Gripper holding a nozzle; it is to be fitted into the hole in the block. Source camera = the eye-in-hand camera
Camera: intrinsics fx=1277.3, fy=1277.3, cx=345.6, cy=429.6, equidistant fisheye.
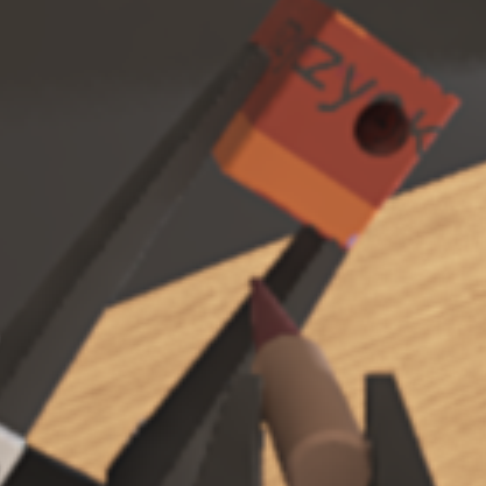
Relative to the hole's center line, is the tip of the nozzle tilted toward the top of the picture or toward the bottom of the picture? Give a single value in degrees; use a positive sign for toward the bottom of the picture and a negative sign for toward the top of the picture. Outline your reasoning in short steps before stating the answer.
Tip at (254,281)
50 mm back along its center line: (295,385)
If it were straight, that would be at (309,398)
The difference has a component of 14.0 px toward the top of the picture
At about 6.29 px/mm, that's 14.0 / 6.29 = 2.2 mm
Its rear end leans asin(2.2 / 50) = 3° that way, so its tip points toward the bottom of the picture
=> 3
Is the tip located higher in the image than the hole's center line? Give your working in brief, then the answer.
Tip at (254,281), hole at (382,128)
Gap along the axis ≈ 14.8 mm
Pushed straight in, it lands at (241,255)
Its miss has a component of 117.1 px toward the bottom of the picture
Scale that way ≈ 5.06 px/mm
Offset = 117.1 / 5.06 = 23.1 mm
=> no
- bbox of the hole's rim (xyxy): [353, 100, 411, 157]
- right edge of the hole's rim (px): (411,127)
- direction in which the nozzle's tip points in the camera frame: [-0.18, -0.40, 0.90]
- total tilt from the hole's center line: 3°
